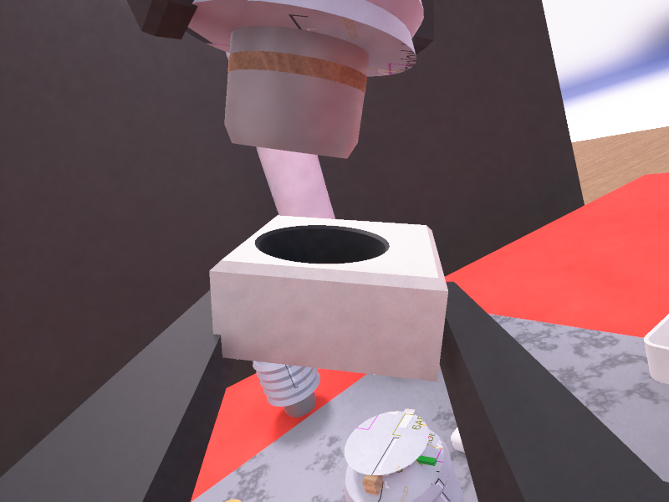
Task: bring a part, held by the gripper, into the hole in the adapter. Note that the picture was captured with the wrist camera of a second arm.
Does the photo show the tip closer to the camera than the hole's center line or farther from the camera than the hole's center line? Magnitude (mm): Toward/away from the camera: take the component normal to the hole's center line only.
5 mm closer
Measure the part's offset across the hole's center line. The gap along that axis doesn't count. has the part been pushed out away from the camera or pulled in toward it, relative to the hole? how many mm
pulled in toward the camera, 5 mm
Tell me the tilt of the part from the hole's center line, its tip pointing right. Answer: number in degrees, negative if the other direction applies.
-6
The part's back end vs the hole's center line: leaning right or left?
Right
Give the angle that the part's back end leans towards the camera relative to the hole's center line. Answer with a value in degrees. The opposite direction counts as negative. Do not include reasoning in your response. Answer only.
-4
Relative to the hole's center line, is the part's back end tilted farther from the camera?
Yes
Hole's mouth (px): (322,241)
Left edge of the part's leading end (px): (232,143)
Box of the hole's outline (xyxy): [258, 225, 385, 262]
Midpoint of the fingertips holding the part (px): (311,42)
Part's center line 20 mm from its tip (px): (300,61)
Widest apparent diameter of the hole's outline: 127 px
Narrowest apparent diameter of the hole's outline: 37 px
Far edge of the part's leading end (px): (292,150)
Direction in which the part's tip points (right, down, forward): [-0.13, 0.97, 0.22]
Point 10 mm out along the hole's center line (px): (323,204)
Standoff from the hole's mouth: 24 mm
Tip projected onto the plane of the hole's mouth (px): (290,247)
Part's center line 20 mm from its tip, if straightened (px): (290,59)
